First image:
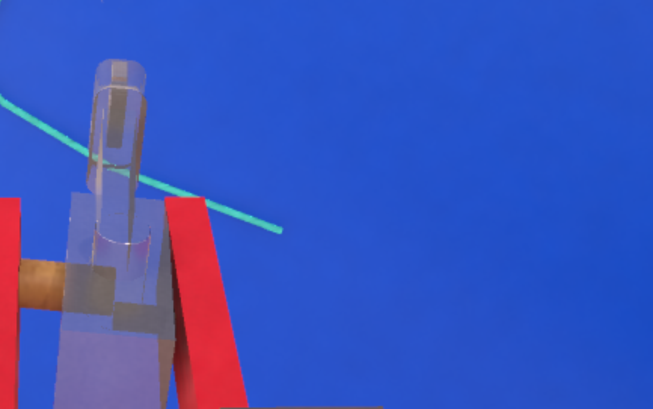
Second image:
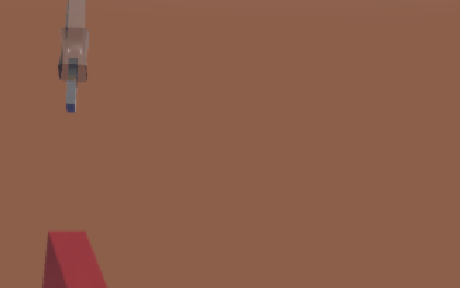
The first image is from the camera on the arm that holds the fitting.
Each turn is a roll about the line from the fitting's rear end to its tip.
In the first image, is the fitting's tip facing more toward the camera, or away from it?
Away
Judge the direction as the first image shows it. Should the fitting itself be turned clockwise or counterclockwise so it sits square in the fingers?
Counterclockwise
